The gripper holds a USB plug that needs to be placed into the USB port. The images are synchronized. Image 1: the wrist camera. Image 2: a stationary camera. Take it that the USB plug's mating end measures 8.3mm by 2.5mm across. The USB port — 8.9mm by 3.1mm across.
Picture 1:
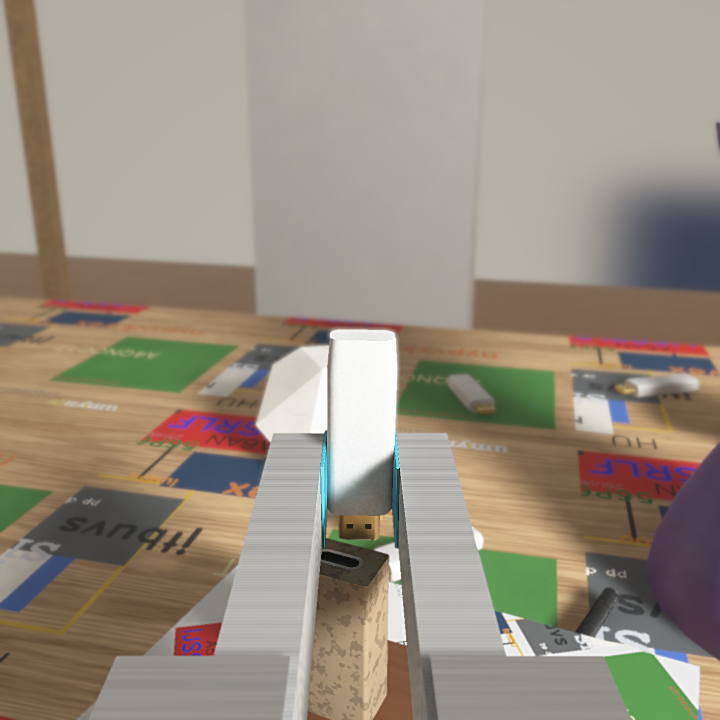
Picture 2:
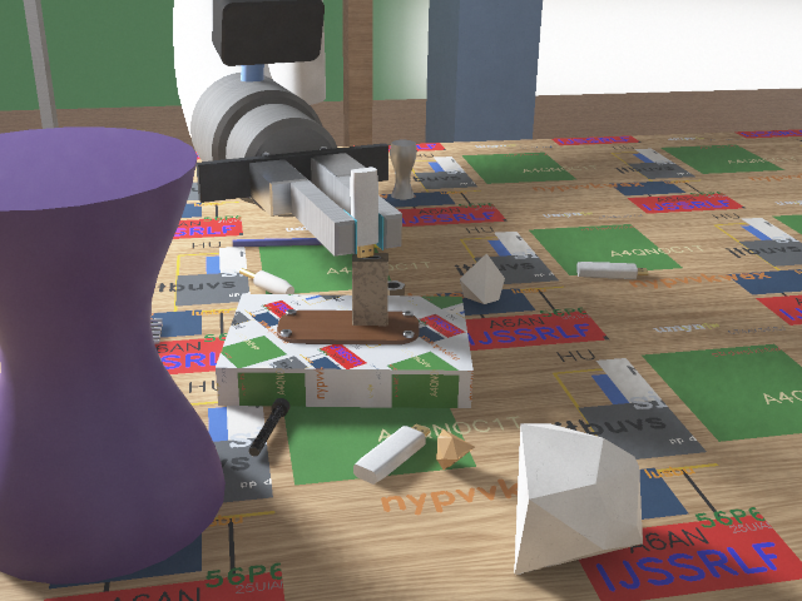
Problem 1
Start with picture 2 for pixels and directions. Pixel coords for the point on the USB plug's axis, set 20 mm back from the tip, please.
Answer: (364, 217)
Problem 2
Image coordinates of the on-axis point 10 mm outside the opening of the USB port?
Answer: (370, 238)
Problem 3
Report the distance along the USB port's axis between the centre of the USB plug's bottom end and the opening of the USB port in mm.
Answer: 2.5 mm
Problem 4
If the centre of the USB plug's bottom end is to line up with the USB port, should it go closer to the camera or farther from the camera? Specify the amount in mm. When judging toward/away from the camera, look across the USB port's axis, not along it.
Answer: 5.3 mm farther
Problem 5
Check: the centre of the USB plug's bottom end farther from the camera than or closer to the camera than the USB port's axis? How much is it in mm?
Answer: 5.3 mm closer
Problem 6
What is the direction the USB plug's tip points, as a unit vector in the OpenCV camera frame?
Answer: [0.00, 0.91, 0.41]
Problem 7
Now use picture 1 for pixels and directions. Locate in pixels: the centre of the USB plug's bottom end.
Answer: (358, 537)
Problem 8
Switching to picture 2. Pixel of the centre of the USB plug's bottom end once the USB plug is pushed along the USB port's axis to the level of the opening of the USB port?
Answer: (365, 261)
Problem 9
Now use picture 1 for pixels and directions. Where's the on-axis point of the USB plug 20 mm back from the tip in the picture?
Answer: (360, 448)
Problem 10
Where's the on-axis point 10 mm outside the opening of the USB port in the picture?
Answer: (338, 514)
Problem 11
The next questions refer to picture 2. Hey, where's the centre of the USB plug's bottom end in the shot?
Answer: (365, 256)
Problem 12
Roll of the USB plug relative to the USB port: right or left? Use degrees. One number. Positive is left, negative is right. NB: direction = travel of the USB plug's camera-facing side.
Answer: -24
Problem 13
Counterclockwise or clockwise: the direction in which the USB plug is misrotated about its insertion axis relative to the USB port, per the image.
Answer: counterclockwise
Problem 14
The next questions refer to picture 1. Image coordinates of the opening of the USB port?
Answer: (338, 559)
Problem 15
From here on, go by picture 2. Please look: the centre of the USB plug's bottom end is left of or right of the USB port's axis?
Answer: left
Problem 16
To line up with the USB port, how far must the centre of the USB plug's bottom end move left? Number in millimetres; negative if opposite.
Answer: -2.2
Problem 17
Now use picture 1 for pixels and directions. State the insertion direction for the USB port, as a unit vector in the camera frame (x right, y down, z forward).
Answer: [0.00, 0.95, 0.33]
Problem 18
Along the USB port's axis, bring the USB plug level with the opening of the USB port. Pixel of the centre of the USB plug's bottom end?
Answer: (358, 548)
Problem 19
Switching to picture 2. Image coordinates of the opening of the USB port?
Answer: (370, 257)
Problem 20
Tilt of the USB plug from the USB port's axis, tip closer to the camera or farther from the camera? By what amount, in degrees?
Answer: 1 deg closer
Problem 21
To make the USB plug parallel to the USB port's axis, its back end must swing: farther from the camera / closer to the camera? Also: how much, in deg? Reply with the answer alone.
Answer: 1 deg closer
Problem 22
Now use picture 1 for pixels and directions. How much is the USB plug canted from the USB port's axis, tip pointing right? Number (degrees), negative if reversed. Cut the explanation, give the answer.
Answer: -1
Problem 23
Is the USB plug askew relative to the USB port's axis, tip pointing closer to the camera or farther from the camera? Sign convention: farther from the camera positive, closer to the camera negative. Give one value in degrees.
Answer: 1
